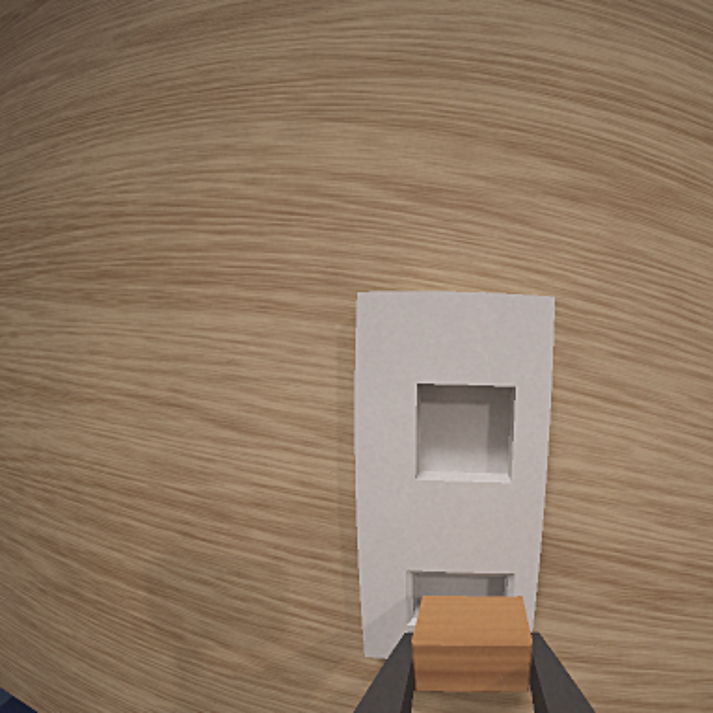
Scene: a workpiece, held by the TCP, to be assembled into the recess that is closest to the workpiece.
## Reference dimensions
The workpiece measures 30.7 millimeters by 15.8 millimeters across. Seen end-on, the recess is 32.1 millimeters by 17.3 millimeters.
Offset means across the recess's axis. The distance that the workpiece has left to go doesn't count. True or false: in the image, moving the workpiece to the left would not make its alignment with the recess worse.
True

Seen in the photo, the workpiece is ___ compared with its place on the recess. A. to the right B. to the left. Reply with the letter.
A

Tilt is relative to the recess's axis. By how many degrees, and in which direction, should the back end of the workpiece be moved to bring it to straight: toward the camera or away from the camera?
2°, away from the camera
